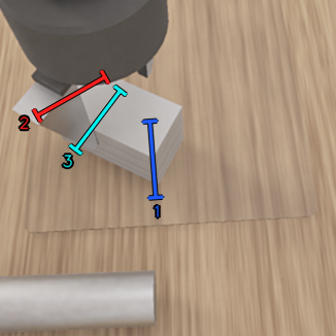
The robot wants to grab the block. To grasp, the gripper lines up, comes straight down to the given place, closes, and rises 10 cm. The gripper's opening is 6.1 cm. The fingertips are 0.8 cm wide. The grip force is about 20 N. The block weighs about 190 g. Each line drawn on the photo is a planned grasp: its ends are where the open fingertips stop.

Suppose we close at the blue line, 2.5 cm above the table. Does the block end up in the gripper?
No
